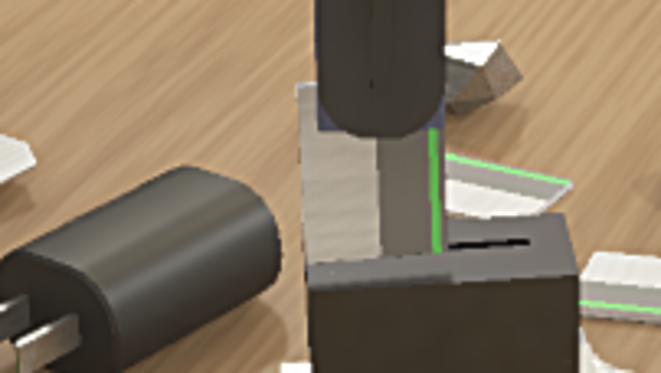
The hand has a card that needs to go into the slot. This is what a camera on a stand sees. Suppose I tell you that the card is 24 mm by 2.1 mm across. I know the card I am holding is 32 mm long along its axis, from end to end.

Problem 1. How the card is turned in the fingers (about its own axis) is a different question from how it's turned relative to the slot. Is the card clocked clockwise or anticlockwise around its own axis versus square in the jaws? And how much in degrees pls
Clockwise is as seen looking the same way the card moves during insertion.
Anticlockwise, 4 degrees
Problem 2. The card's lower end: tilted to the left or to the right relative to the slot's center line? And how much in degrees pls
0 degrees
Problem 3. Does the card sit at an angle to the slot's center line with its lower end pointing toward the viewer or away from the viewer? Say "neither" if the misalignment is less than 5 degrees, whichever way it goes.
neither
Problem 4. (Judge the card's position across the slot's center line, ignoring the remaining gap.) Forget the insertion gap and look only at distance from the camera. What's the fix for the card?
Move it away from the camera.
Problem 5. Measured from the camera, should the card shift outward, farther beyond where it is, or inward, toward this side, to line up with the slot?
Outward
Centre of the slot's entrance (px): (458, 246)
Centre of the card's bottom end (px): (377, 256)
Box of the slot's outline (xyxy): [385, 238, 530, 254]
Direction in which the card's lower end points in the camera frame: [0.01, 0.92, 0.39]
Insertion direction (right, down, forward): [0.01, 0.91, 0.42]
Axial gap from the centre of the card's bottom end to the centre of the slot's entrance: 2.9 mm
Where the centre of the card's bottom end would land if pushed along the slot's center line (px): (377, 271)
